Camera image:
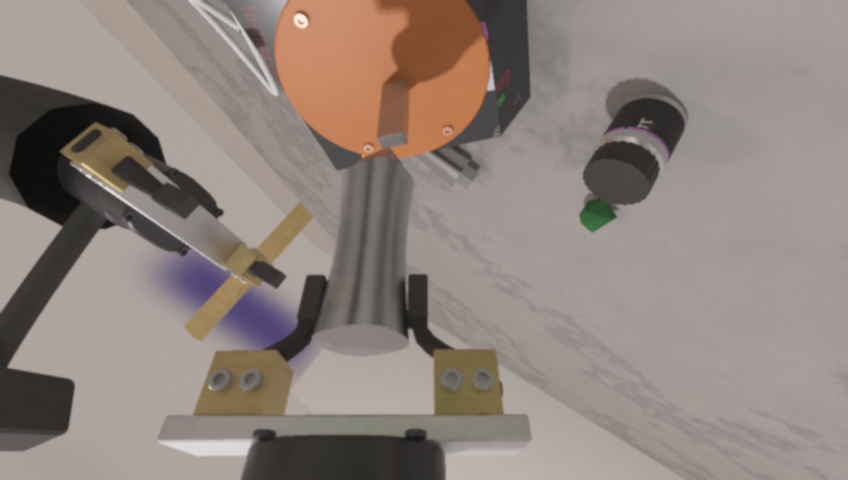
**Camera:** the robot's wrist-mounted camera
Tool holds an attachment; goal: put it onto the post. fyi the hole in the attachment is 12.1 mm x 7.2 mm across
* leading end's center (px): [380, 162]
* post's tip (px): [392, 142]
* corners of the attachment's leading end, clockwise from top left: [356, 160], [389, 145], [403, 164], [372, 177]
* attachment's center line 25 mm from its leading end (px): [375, 208]
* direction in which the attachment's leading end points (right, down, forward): [0.01, -0.82, 0.57]
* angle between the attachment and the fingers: 4°
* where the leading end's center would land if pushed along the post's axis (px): [381, 145]
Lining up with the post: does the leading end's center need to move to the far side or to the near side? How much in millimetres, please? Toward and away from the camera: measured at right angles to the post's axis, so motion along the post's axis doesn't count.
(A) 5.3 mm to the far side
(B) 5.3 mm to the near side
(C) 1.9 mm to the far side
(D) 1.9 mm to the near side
D
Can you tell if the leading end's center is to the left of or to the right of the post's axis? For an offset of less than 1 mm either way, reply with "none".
left
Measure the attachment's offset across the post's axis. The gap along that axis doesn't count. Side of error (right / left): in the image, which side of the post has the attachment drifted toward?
Left
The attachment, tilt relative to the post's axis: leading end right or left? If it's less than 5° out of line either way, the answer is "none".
none
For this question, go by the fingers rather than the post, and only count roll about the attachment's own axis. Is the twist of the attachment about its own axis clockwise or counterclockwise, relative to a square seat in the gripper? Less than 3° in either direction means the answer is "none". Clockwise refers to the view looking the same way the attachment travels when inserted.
counterclockwise
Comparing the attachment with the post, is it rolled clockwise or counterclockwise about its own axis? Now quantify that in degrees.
counterclockwise, 13°
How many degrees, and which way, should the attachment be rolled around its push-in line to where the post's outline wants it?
13° clockwise.
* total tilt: 1°
